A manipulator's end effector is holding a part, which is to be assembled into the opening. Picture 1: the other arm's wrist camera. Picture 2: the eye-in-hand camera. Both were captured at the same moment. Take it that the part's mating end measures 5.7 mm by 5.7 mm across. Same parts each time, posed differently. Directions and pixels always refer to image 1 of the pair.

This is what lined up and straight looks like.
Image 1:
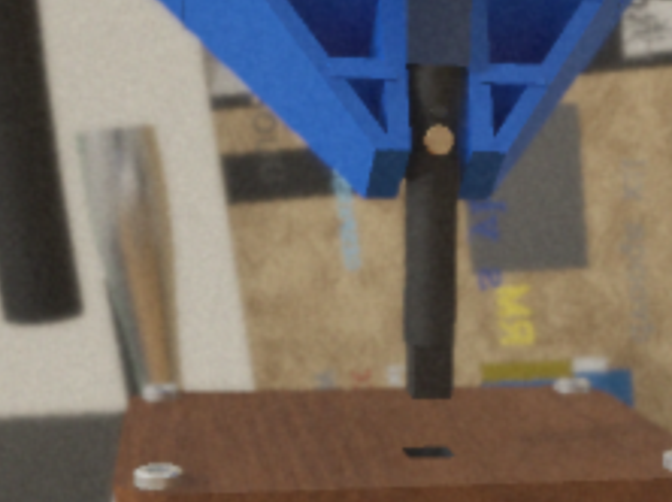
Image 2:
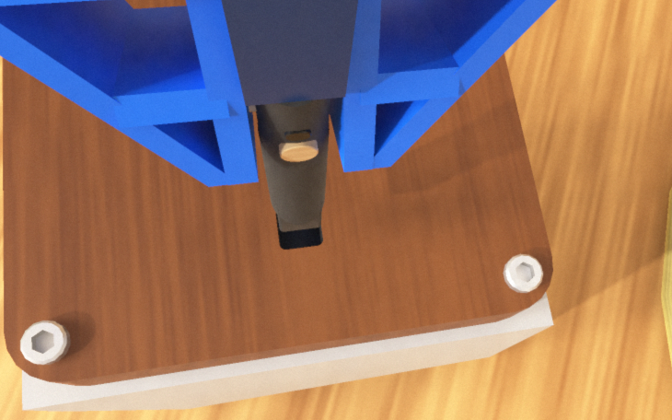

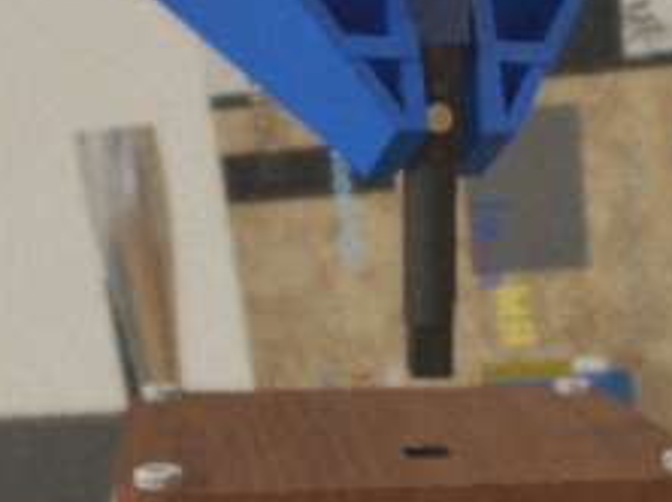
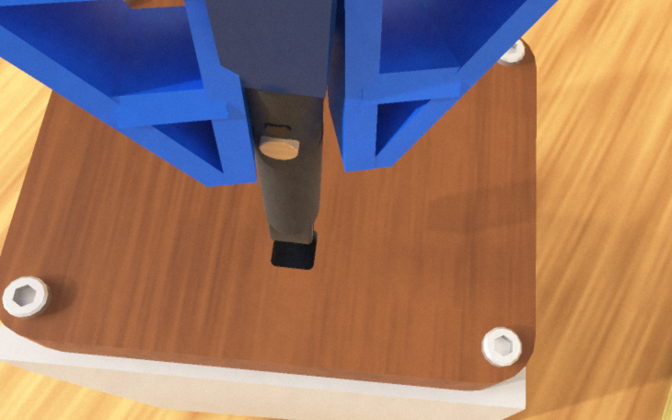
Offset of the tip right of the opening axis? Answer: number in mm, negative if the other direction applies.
0.0
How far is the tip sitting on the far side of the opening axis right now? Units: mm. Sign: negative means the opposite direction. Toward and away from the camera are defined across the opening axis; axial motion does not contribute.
0.1
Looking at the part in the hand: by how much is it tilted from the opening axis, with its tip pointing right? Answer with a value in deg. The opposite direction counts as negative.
0
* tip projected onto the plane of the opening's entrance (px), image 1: (428, 452)

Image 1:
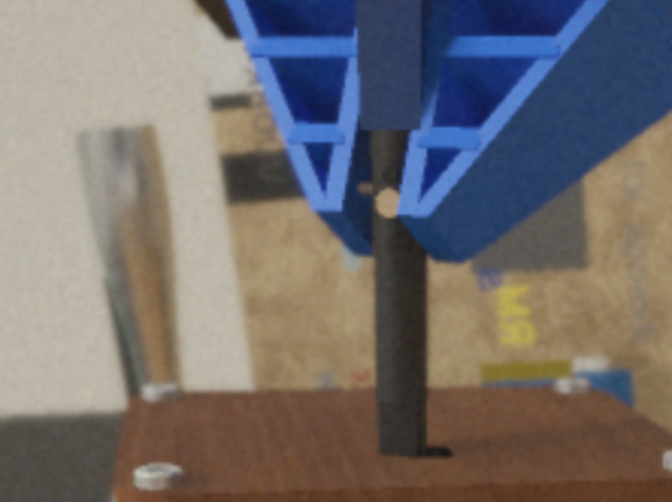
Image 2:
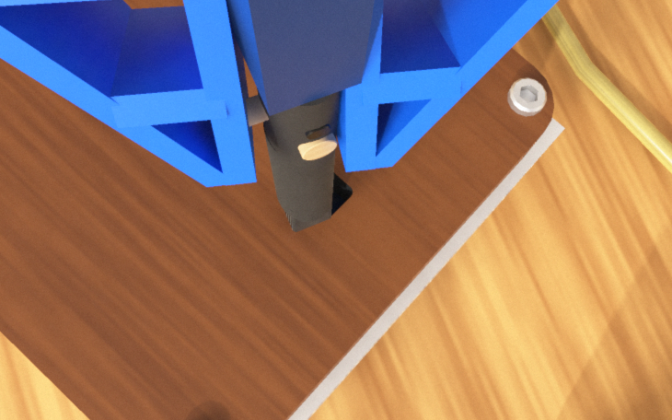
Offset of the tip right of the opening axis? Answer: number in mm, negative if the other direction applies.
-3.4
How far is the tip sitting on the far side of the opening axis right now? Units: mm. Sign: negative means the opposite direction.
-0.5
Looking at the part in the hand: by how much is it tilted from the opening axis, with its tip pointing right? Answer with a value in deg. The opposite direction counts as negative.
1
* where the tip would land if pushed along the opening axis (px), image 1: (403, 452)

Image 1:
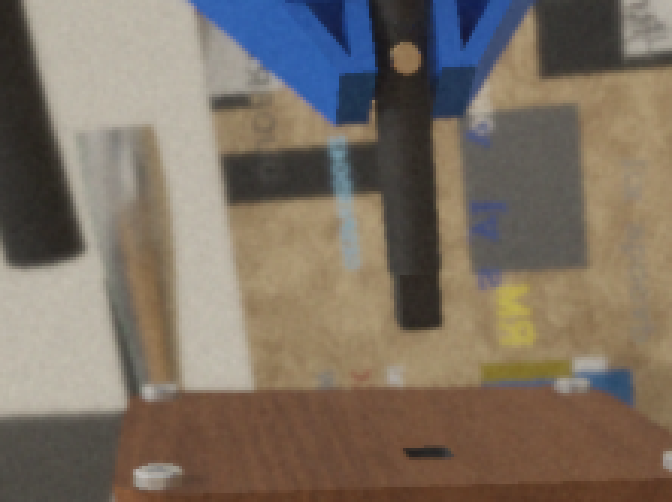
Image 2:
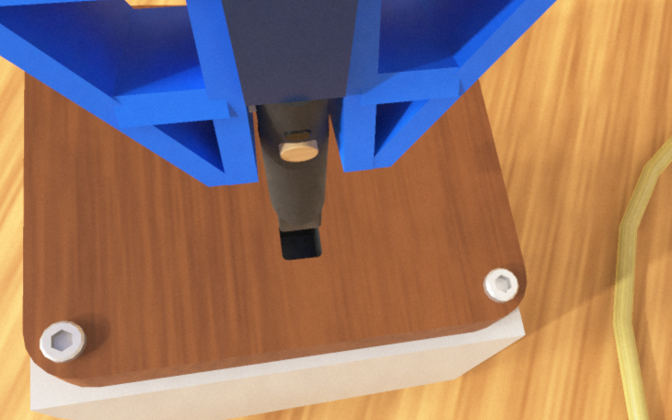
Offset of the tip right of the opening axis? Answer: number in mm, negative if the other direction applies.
-1.4
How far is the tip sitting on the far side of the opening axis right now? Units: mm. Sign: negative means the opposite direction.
-1.8
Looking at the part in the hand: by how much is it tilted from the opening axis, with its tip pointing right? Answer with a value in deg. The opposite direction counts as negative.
5
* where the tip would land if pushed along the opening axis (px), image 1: (418, 455)

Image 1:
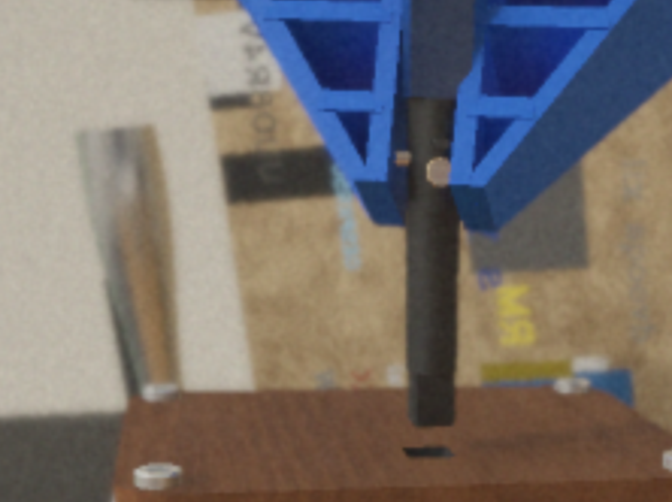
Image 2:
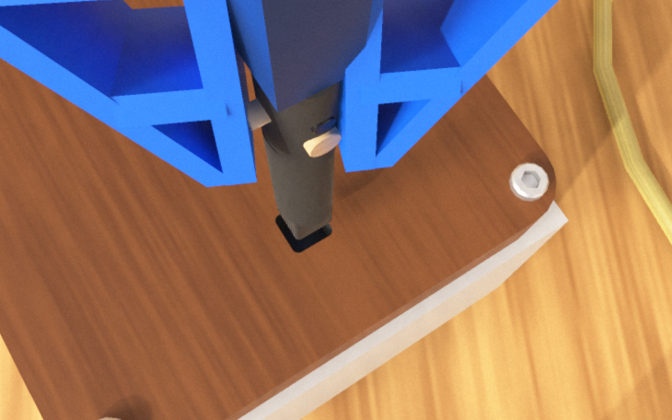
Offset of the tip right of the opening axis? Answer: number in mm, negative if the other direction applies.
0.3
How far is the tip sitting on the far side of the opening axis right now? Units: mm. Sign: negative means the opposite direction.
0.1
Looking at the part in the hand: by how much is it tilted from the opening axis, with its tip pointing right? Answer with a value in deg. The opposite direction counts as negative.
0
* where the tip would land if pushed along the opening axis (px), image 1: (430, 452)
